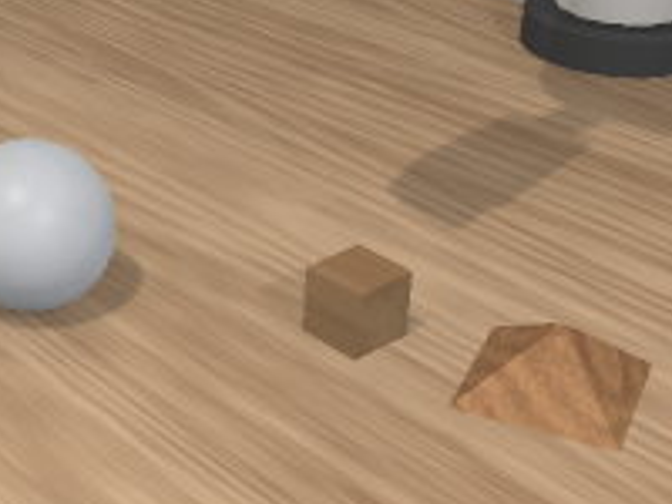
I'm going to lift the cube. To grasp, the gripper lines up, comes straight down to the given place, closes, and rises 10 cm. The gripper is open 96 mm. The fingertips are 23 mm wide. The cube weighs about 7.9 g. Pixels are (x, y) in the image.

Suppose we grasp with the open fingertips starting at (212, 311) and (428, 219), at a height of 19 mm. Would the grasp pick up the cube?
Yes
